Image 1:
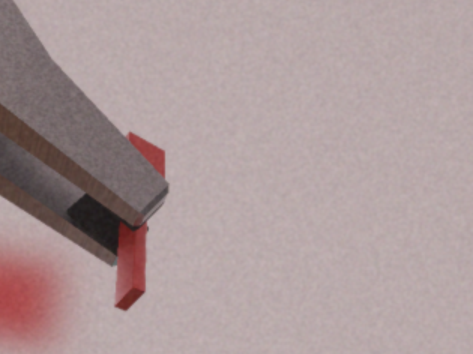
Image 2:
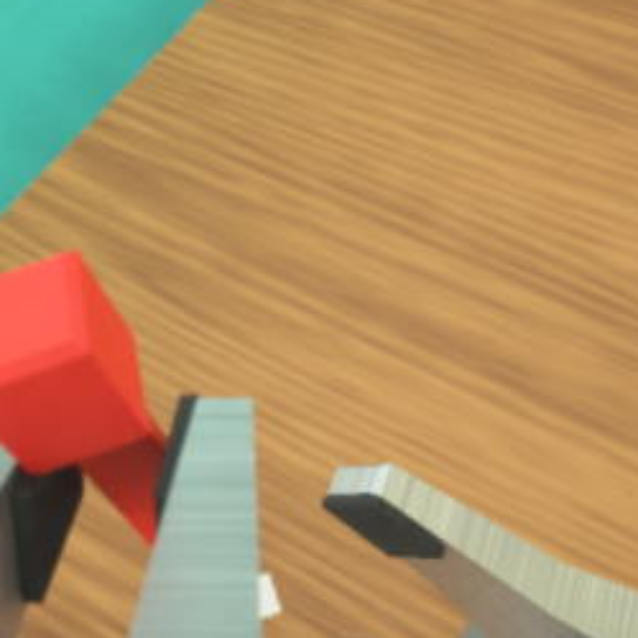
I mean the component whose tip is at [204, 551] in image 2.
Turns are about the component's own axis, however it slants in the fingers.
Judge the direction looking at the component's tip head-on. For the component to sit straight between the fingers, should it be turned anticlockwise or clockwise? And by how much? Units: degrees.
anticlockwise, 15 degrees
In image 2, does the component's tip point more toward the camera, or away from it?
away
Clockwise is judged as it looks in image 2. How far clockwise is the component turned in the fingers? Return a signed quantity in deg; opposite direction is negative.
-15
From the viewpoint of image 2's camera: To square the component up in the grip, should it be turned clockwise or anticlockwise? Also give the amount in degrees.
clockwise, 15 degrees
